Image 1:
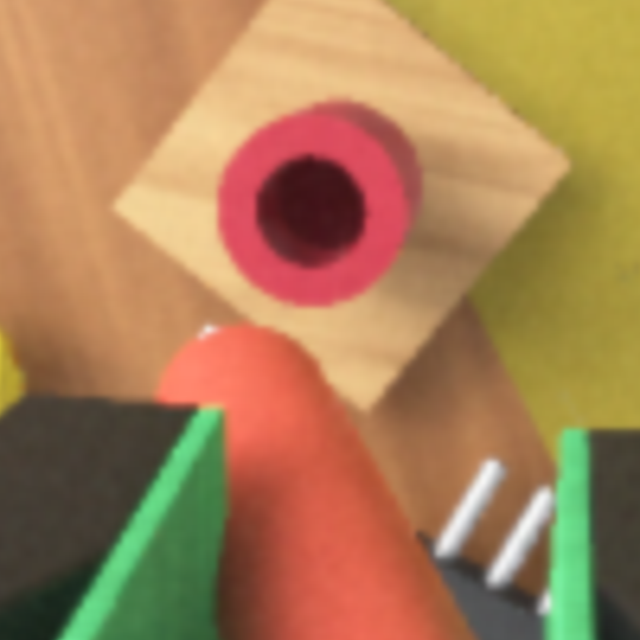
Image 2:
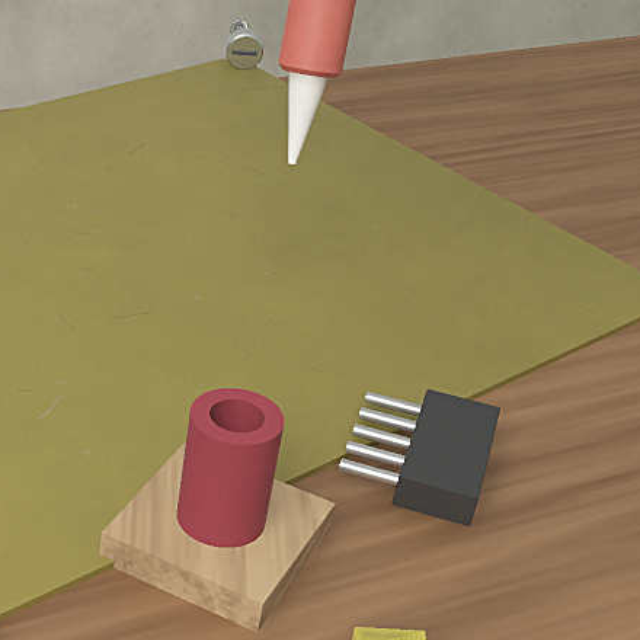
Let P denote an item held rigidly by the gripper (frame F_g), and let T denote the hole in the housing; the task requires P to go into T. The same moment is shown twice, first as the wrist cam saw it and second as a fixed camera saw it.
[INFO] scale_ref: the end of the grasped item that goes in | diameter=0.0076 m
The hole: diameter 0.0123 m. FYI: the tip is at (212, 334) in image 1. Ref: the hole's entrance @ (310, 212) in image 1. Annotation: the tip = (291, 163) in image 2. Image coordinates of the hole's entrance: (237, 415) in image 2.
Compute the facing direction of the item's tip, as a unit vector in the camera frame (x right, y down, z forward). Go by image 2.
[-0.14, 0.93, 0.34]
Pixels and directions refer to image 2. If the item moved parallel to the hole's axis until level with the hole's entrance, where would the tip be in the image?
(250, 416)
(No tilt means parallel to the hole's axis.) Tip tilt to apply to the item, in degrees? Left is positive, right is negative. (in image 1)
-16°
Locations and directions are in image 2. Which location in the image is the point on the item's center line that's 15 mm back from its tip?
(306, 84)
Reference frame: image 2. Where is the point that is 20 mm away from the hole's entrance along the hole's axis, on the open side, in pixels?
(249, 340)
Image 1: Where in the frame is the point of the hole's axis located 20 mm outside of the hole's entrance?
(286, 234)
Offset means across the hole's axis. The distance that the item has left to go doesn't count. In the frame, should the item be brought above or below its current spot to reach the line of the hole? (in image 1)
Above
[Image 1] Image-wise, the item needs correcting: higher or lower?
Higher
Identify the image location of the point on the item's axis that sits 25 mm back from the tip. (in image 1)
(258, 442)
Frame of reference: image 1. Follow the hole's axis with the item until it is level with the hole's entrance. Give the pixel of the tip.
(308, 238)
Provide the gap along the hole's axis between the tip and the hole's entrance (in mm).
61.4
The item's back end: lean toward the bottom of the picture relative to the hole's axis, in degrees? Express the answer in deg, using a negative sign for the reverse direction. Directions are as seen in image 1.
7
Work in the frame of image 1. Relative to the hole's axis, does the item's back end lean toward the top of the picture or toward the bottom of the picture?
Down
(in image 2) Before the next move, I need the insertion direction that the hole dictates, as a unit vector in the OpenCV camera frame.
[-0.06, 0.79, 0.61]
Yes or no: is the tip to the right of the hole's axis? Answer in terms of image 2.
Yes
